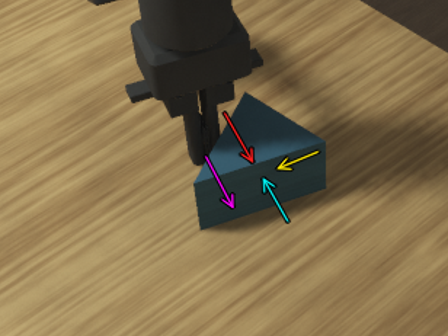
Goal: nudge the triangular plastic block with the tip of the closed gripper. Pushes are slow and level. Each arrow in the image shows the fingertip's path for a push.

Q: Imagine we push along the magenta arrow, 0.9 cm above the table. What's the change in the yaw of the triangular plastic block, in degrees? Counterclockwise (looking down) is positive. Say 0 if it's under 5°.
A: 32
